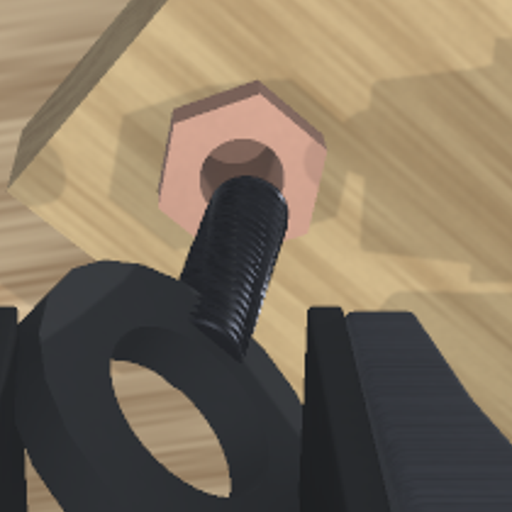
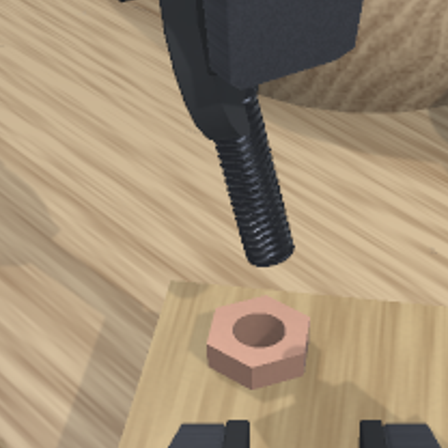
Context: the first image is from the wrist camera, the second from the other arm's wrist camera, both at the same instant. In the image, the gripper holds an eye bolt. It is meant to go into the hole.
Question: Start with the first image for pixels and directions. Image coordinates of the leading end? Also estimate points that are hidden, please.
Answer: (249, 210)

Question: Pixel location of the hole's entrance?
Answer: (241, 179)

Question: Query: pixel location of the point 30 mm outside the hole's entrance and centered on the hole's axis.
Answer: (263, 343)

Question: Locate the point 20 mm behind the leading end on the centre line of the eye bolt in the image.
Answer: (194, 364)

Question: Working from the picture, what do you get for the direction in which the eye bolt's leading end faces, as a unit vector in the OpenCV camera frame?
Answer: [0.21, -0.57, 0.80]

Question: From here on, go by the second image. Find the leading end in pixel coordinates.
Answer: (270, 254)

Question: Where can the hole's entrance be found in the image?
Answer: (259, 330)

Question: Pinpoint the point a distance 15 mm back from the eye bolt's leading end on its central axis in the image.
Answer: (239, 135)

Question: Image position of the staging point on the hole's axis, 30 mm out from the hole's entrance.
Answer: (260, 107)

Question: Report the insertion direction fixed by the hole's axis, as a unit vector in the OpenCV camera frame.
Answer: [-0.04, 0.67, 0.74]

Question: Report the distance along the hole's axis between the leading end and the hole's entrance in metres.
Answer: 0.011 m

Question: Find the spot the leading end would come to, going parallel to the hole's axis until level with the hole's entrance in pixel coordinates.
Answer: (269, 326)

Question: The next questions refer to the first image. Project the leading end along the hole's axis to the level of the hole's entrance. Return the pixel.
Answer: (242, 160)

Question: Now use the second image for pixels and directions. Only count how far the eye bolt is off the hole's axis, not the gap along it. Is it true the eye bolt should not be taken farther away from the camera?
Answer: Yes

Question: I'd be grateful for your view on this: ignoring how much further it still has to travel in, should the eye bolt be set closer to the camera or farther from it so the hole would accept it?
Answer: closer

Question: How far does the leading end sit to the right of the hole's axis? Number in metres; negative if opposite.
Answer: 0.001

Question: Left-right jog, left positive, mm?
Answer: 1 mm

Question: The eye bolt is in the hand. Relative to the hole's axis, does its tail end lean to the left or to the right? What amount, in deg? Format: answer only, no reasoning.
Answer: 13.8° left

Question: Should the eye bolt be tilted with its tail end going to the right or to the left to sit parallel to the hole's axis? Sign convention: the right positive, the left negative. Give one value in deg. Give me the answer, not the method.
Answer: 13.8

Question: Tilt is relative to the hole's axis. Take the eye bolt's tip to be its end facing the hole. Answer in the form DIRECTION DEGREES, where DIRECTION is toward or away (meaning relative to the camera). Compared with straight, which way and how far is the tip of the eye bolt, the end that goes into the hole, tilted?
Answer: toward 6.0

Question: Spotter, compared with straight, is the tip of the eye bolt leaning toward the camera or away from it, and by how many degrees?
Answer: Toward the camera, 6.0°
